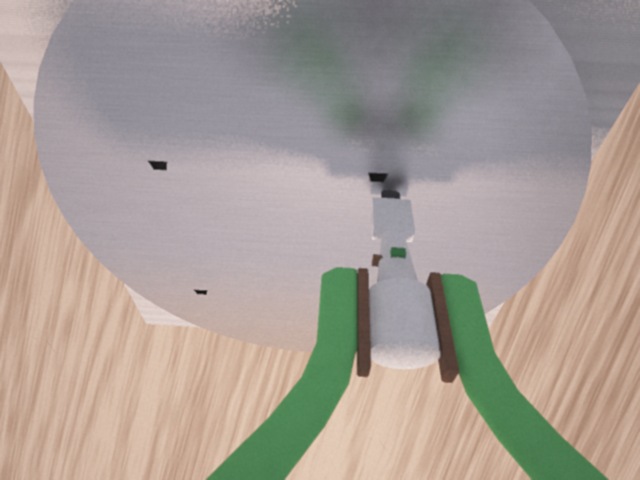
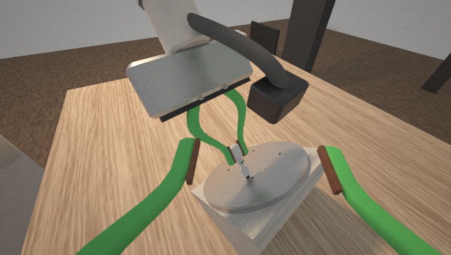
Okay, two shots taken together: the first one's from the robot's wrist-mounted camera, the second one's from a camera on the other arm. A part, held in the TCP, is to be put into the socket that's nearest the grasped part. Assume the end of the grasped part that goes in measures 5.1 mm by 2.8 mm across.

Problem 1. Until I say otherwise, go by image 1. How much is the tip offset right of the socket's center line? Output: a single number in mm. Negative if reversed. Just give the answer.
+2.8

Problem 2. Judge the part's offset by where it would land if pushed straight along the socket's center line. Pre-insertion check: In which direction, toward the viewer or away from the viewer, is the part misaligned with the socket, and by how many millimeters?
Away from the viewer, 5.4 mm

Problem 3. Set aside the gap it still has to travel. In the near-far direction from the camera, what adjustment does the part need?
Move it nearer the camera.

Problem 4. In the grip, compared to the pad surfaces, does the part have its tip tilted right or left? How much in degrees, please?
0°
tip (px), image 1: x=389, y=192
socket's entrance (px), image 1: x=377, y=177
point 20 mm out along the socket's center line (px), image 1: x=380, y=230
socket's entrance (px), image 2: x=252, y=177
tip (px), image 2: x=248, y=178
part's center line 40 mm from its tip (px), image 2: x=236, y=152
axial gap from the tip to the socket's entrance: 0.2 mm
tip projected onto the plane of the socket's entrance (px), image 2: x=248, y=178
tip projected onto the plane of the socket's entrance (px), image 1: x=389, y=192
